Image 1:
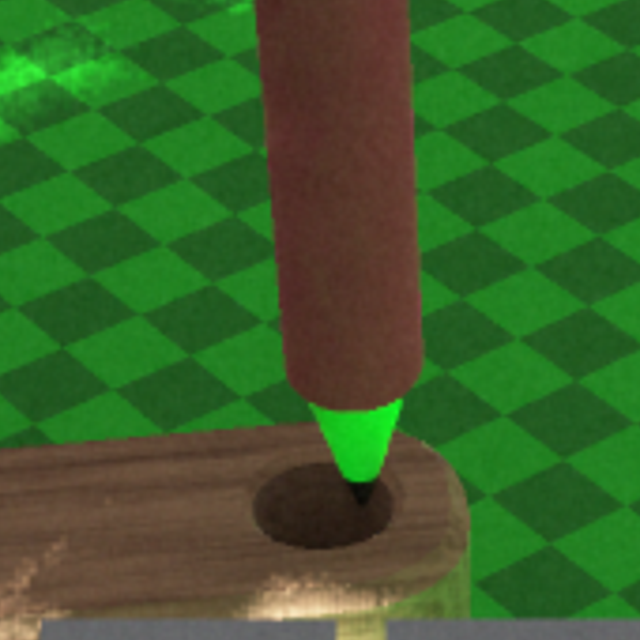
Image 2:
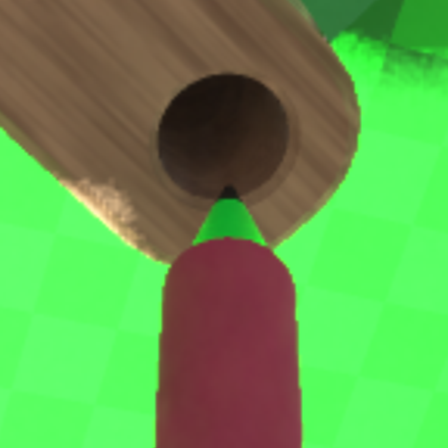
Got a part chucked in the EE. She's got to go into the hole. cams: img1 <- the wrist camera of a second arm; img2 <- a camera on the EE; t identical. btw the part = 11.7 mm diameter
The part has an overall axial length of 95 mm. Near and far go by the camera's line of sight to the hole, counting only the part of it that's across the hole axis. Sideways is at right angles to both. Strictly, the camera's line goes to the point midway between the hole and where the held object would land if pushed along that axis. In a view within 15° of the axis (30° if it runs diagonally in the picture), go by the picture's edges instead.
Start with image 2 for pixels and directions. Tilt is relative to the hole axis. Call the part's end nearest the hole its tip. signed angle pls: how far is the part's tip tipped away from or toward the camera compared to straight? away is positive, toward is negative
-1.7°
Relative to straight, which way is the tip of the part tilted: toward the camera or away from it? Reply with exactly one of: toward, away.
toward
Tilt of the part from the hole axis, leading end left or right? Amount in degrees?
right, 12.3 degrees
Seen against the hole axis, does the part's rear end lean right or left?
left
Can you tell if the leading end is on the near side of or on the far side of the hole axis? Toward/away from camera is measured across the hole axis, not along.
far side
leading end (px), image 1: [362, 500]
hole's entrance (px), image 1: [322, 497]
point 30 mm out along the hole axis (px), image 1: [312, 215]
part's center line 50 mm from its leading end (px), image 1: [337, 89]
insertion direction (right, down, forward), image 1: [0.01, 0.85, 0.53]
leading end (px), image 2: [229, 190]
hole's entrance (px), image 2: [225, 141]
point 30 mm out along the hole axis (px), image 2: [291, 276]
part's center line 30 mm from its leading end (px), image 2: [228, 370]
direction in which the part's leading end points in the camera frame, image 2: [-0.02, -0.59, 0.81]
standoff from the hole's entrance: 1.5 mm
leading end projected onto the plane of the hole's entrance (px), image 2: [226, 184]
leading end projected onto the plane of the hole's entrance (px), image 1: [363, 514]
